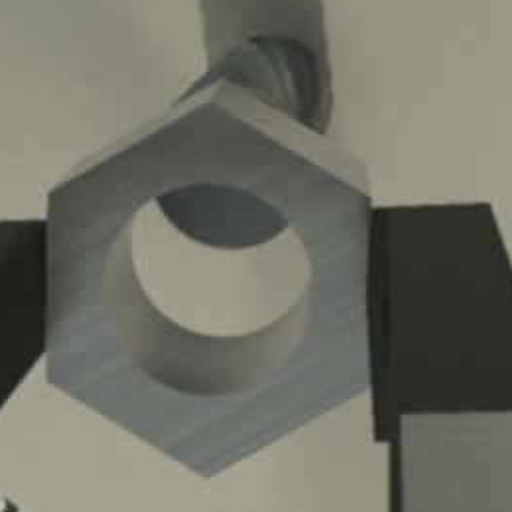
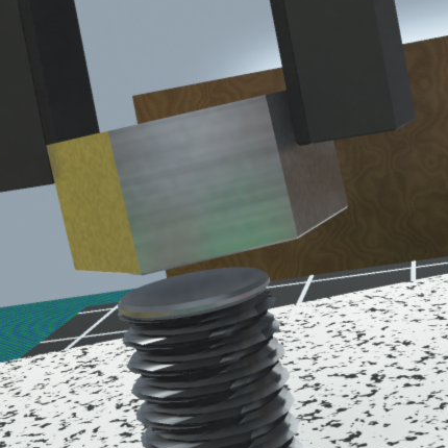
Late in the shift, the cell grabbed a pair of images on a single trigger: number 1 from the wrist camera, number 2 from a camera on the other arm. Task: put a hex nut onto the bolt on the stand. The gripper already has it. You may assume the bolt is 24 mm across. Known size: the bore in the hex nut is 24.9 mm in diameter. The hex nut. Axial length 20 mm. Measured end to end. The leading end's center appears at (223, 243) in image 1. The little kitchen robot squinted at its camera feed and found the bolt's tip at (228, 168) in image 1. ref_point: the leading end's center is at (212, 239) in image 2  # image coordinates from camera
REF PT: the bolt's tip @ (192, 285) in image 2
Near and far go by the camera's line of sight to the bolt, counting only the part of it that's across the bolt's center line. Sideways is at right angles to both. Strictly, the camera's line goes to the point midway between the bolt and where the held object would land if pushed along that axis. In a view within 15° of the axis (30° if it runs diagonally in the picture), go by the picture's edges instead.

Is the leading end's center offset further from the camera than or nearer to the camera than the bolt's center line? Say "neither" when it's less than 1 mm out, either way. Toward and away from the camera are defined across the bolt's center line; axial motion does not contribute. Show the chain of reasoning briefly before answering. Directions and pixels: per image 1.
Image 1: leading end at (223, 243), bolt at (228, 168)
Image 2: leading end at (212, 239), bolt at (192, 285)
Let g be the gap along the axis, d the offset away from image 1's camera, and s the offset to the right in image 1
s ≈ 4.2 mm
In image 1 it looks 8.8 mm out along the axis: 0.24 g + 0.97 d - 0.05 s = 8.8
In image 2 it looks 6.5 mm out along the axis: 0.98 g + 0.1 d + 0.16 s = 6.5
Solving: g = 5.1 mm, d = 8.0 mm
So: Further

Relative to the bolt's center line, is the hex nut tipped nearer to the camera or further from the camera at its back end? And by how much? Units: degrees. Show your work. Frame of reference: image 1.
If it were straight, the hex nut would be seen about 17° from end-on
It's seen about 16° from end-on
Its back end leans 17 - 16 = 1° nearer to the camera, so its leading end points further from the camera
So: 1° nearer

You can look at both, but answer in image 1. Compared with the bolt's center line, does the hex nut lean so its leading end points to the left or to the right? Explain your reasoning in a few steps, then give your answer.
Leading end at (223, 243)
20 mm back along its center line: (208, 288)
If it were straight, that would be at (201, 289)
The difference has a component of 5.9 px to the right
At about 8.49 px/mm, that's 5.9 / 8.49 = 0.7 mm
Its back end leans asin(0.7 / 20) = 2° that way, so its leading end points to the left
So: Left
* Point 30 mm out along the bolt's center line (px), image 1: (195, 223)
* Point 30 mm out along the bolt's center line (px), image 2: (155, 88)
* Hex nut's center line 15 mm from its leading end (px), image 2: (191, 147)
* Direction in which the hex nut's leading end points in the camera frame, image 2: [0.22, 0.97, 0.01]
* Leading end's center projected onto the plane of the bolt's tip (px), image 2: (218, 270)
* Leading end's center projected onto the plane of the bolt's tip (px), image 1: (227, 233)

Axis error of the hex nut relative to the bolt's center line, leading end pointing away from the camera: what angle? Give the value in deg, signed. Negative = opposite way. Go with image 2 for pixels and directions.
-1
